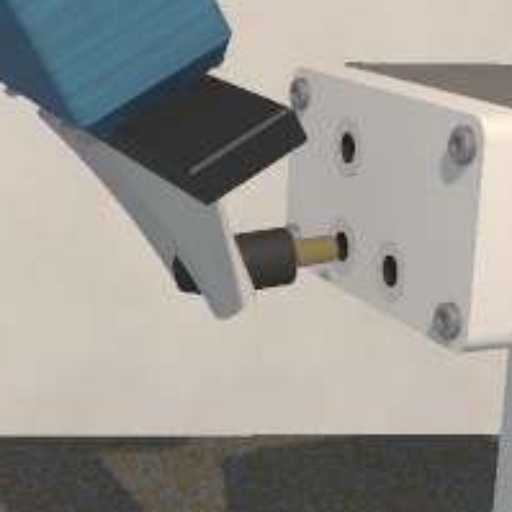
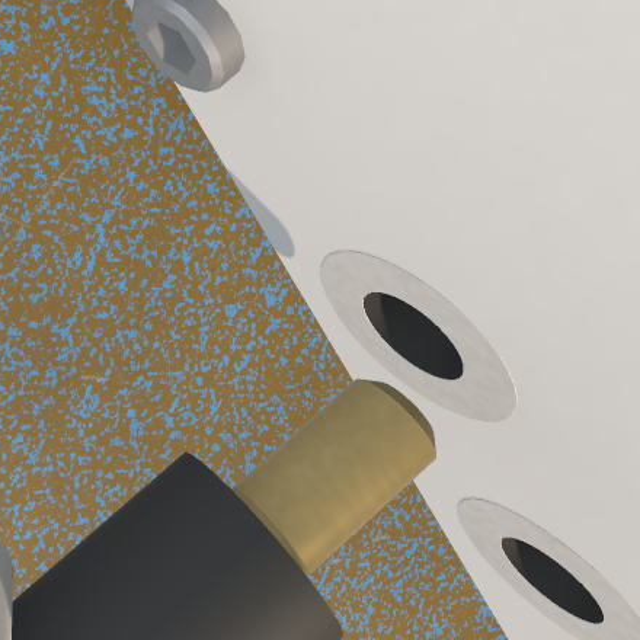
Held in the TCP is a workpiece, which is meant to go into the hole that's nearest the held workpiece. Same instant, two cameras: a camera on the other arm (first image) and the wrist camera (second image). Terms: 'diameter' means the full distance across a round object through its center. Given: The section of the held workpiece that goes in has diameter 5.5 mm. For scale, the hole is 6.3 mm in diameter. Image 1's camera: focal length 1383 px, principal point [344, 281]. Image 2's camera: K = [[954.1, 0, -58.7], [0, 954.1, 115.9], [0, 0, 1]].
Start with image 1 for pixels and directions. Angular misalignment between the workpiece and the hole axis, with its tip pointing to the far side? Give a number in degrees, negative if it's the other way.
-1
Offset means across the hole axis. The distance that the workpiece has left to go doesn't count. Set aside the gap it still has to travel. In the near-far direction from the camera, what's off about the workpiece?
It's too near the camera.
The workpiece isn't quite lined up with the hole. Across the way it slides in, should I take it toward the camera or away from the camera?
away
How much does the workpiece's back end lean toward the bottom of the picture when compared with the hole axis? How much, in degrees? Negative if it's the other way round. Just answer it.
5
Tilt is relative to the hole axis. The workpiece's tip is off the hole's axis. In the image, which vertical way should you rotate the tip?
Down
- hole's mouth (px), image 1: [341, 246]
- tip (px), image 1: [334, 247]
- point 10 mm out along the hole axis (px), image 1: [297, 249]
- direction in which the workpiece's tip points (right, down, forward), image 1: [0.88, -0.16, 0.45]
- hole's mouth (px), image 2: [411, 335]
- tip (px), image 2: [404, 409]
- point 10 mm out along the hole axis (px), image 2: [291, 456]
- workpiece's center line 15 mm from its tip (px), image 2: [203, 590]
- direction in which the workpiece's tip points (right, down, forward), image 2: [0.79, -0.60, 0.15]
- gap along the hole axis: 3.1 mm
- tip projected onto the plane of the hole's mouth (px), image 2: [439, 373]
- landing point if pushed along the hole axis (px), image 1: [347, 246]
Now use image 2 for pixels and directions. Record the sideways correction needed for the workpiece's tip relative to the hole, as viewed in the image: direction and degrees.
Left, 3°
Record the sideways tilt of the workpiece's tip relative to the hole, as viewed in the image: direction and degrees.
Right, 3°
